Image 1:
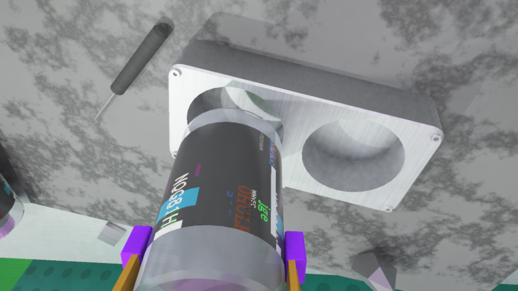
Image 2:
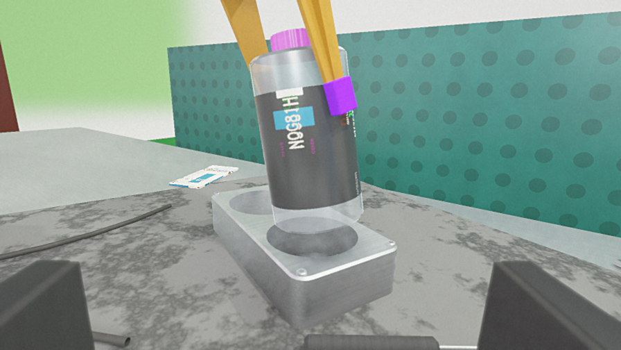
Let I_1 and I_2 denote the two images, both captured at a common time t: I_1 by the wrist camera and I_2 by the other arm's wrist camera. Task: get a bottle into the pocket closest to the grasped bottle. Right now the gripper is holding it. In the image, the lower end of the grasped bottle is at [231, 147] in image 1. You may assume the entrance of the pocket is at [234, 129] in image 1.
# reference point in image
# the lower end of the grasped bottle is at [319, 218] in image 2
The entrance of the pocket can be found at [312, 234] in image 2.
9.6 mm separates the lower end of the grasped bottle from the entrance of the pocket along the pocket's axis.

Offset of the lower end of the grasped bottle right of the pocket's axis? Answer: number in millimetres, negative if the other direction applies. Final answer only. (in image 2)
4.2
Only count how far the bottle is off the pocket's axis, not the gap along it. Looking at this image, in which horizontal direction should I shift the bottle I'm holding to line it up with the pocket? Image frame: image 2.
To the left.
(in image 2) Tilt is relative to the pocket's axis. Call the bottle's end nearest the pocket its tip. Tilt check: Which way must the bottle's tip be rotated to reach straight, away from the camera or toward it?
The tip must be rotated 4° away from the camera.
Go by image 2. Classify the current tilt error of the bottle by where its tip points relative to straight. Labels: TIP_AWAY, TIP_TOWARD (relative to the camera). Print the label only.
TIP_TOWARD
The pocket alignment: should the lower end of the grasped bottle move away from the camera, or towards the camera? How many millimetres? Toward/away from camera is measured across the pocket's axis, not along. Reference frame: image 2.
Towards, 4.6 mm
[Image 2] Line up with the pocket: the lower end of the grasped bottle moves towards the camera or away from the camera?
Towards
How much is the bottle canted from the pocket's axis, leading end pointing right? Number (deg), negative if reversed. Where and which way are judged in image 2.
9
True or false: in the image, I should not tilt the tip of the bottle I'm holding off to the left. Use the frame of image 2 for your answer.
False
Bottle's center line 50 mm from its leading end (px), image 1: [222, 212]
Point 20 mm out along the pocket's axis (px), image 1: [226, 151]
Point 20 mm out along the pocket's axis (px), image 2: [312, 205]
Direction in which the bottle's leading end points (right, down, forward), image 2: [0.13, 0.97, 0.19]
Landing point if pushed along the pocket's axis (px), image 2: [318, 231]
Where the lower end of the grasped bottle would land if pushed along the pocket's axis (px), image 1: [235, 137]
